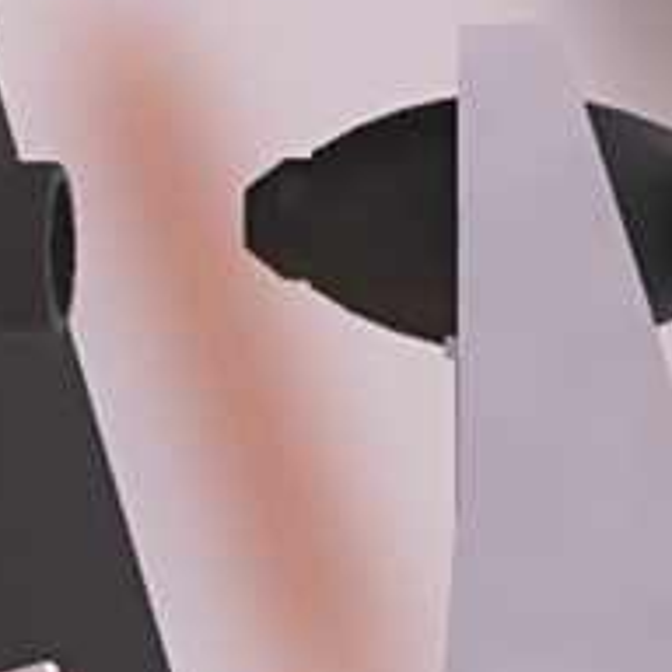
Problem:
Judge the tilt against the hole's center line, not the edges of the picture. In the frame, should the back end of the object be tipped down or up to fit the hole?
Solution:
up
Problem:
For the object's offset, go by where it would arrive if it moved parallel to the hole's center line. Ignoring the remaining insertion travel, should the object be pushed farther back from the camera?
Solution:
No.
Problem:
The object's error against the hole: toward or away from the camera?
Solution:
Away
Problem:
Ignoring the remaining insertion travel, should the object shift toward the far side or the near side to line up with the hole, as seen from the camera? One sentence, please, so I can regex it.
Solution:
It should shift toward the near side.
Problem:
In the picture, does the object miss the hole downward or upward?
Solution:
It misses upward in the picture.
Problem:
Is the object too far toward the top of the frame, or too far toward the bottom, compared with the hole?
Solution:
Too far toward the top
